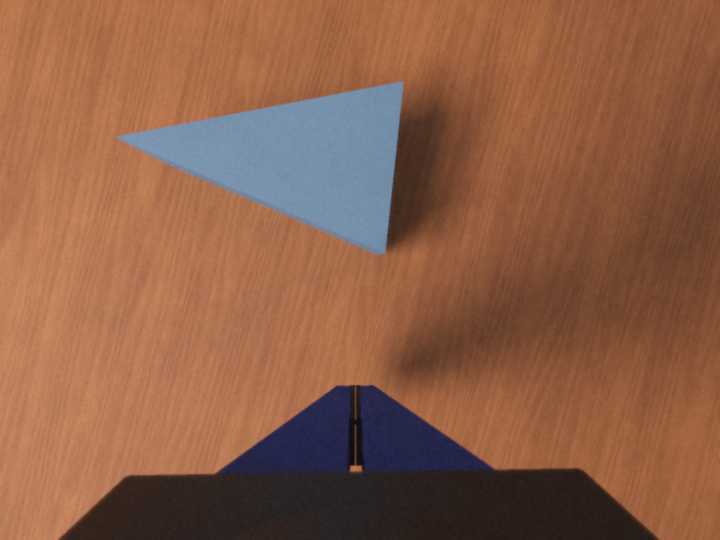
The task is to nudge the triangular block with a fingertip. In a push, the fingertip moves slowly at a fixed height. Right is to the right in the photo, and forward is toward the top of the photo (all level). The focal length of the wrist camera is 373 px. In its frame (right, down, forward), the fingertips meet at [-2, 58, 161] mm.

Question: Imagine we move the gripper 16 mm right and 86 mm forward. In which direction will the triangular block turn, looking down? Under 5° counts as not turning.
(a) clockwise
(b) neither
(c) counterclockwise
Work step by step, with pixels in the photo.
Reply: The push goes from [355, 404] to [391, 204].
In the photo, it goes mostly up.
The center of mass is at [308, 170].
The push's line passes right of the center of mass.
Pushing up, right of the center of mass, turns it counterclockwise.
Answer: c

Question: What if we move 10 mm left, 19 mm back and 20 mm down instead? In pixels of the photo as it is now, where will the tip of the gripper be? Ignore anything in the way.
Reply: [334, 427]

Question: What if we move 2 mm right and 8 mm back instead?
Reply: [360, 422]

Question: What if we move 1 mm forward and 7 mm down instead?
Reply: [355, 396]

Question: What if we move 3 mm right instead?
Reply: [363, 404]
